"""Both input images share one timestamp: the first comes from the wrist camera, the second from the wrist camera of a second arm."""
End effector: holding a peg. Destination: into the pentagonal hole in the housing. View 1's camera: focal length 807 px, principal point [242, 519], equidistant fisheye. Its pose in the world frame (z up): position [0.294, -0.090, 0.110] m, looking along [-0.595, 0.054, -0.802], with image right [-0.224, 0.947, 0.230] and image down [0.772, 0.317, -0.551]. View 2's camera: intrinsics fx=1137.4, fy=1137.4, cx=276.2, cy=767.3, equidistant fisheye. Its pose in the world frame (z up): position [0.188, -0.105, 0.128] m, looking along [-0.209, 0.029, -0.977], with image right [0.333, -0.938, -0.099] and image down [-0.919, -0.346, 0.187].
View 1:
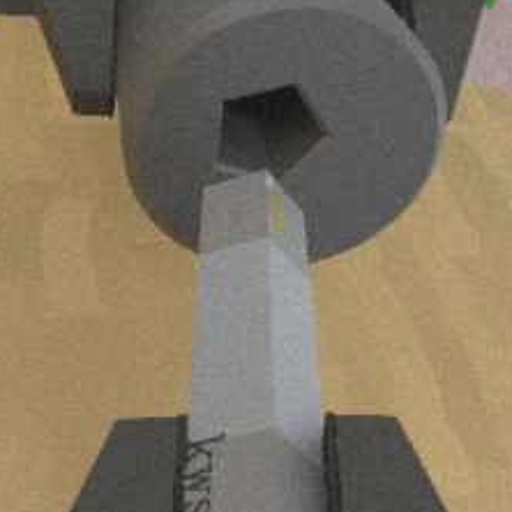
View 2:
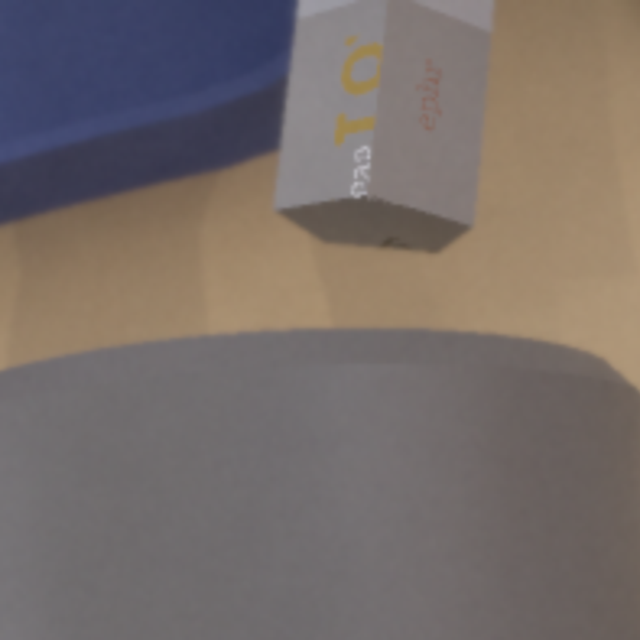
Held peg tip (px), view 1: [248, 213]
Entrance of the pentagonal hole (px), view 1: [269, 136]
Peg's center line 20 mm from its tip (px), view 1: [249, 317]
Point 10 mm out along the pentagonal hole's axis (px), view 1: [284, 175]
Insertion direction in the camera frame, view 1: [-0.16, -0.82, 0.54]
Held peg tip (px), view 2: [375, 226]
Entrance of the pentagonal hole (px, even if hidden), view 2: [328, 383]
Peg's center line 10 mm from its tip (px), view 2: [389, 90]
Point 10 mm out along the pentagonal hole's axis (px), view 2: [318, 224]
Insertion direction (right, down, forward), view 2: [0.06, 0.98, 0.20]
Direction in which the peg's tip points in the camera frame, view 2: [-0.11, 0.97, 0.20]
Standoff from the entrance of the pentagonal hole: 11.2 mm
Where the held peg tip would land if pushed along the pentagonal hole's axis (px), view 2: [386, 391]
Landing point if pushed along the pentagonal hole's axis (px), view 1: [234, 167]

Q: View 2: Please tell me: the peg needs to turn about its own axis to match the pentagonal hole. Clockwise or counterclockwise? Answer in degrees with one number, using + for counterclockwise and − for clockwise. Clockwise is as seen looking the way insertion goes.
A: -8

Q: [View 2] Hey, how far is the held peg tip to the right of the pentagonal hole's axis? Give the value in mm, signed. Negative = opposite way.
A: 3.5

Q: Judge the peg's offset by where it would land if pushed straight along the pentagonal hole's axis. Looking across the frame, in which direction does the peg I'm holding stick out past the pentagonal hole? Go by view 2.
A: To the right.

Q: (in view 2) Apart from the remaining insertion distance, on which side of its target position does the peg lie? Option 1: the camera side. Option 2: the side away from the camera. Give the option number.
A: 2

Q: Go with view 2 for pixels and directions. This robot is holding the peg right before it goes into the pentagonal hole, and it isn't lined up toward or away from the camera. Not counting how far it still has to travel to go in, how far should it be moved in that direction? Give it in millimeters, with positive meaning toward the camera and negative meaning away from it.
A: +5.4 mm

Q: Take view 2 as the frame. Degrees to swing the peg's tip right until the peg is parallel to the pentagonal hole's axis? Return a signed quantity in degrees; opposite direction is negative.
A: 10

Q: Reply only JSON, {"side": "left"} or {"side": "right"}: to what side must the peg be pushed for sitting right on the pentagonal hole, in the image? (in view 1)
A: {"side": "right"}
